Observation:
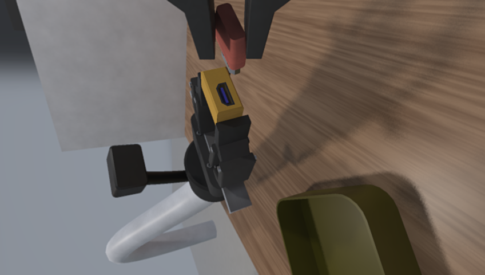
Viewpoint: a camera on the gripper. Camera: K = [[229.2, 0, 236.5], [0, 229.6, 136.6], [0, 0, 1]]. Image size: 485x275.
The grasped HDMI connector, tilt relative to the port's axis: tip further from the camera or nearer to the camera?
further

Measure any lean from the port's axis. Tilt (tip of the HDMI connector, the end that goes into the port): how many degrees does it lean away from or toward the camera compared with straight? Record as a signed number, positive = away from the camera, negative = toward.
10.0°

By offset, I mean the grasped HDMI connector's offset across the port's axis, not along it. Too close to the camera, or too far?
Too close.

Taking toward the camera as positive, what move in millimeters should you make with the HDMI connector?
-2.3 mm

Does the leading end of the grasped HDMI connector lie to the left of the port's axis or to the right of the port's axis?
right

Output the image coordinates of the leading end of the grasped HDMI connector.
(229, 62)

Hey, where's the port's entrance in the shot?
(224, 94)

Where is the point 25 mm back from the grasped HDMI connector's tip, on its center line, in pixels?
(230, 23)

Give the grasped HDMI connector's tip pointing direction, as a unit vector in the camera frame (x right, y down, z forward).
[-0.04, 0.27, 0.96]

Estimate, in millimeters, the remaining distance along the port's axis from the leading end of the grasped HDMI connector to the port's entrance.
28.6 mm

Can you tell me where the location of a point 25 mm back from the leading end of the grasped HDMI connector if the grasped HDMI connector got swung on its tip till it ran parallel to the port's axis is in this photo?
(235, 15)

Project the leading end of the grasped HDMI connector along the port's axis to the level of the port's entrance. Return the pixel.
(225, 97)
